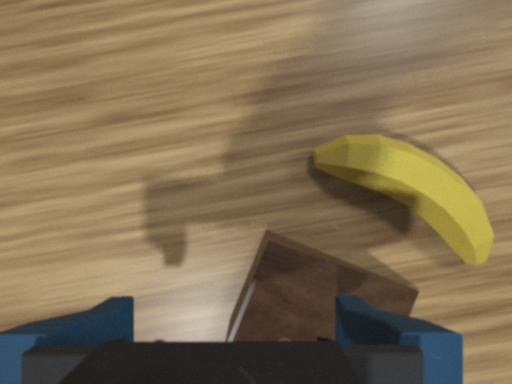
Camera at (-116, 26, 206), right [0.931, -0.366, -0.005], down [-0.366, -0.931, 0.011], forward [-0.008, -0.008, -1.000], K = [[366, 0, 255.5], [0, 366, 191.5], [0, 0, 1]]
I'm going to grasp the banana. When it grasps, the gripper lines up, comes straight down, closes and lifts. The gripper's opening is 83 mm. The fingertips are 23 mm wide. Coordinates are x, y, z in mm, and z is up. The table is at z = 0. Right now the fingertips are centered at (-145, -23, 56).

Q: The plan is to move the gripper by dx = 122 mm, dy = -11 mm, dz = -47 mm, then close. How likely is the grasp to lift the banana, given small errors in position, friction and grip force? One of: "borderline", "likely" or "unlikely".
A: likely
